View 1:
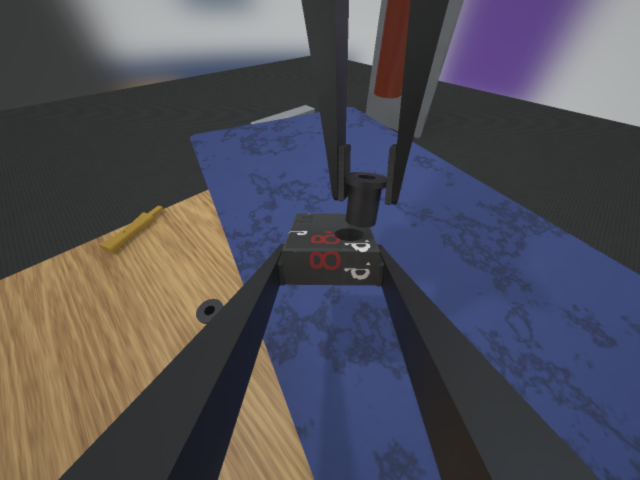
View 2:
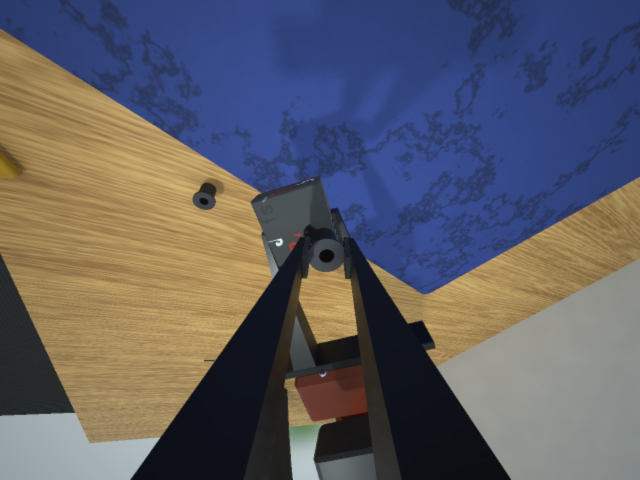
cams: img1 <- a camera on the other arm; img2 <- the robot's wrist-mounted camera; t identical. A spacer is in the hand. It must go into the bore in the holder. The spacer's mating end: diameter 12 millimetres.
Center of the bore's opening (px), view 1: [349, 234]
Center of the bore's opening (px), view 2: [315, 234]
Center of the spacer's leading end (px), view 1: [360, 221]
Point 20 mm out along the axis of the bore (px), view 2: [313, 252]
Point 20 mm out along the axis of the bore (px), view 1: [351, 186]
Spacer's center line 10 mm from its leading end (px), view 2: [325, 248]

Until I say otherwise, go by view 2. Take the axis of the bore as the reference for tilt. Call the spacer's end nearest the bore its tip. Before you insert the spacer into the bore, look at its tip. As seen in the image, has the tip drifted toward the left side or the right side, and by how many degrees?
The left side, 5 degrees

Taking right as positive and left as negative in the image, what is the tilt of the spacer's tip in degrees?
-5°
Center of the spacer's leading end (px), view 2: [323, 238]
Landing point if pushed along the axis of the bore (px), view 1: [359, 235]
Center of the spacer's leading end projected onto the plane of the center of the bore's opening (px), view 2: [323, 233]
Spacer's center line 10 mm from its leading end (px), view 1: [364, 197]
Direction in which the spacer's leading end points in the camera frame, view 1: [-0.07, 0.89, 0.46]
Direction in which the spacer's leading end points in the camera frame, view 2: [-0.08, -0.41, 0.91]
